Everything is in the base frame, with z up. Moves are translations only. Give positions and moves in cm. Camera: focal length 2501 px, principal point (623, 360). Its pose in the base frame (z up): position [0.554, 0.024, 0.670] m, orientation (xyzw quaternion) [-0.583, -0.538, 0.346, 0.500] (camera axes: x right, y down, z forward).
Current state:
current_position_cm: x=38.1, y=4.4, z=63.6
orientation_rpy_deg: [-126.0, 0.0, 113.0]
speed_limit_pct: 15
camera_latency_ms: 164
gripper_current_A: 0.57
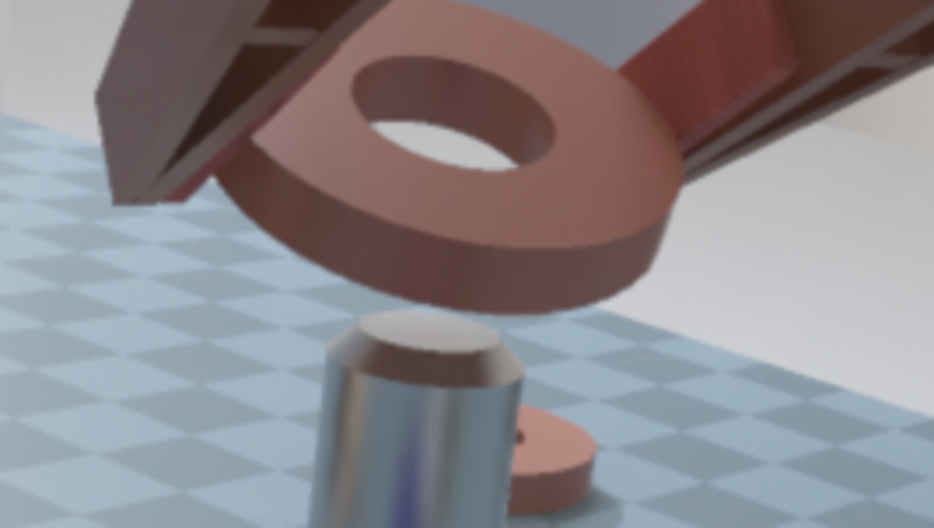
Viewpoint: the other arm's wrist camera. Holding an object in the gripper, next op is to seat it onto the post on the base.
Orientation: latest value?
[-126.0, 0.0, 113.0]

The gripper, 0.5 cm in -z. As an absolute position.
x=38.1, y=4.4, z=63.1

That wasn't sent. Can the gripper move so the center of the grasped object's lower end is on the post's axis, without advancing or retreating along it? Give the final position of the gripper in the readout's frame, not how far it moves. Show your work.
Now at x=38.1, y=4.4, z=63.6
Move by x=0.2, y=0.1, z=0.0
x: 38.1 + 0.2 = 38.3
y: 4.4 + 0.1 = 4.5
z: 63.6 + 0.0 = 63.6
So: x=38.3, y=4.5, z=63.6
